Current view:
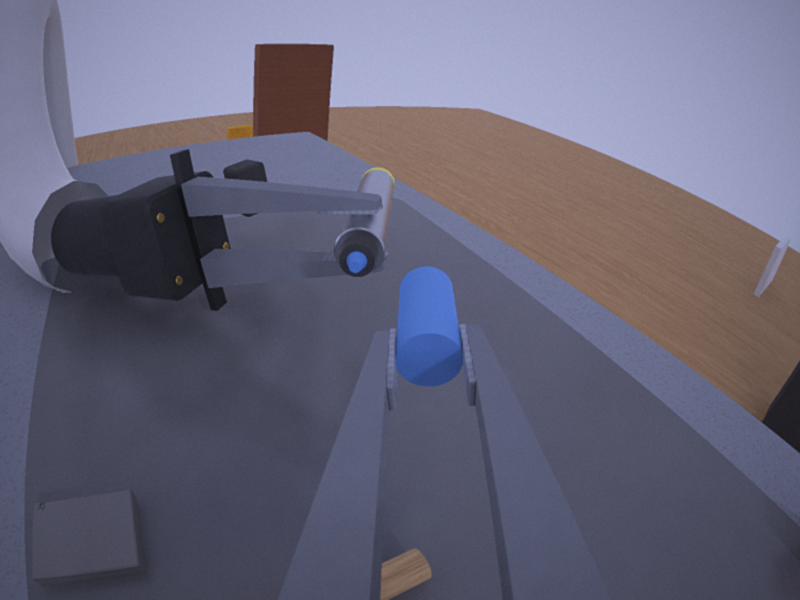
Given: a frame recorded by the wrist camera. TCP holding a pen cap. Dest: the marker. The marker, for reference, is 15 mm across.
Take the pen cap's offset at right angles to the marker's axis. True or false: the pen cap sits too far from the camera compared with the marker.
True
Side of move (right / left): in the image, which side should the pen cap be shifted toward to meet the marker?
Left
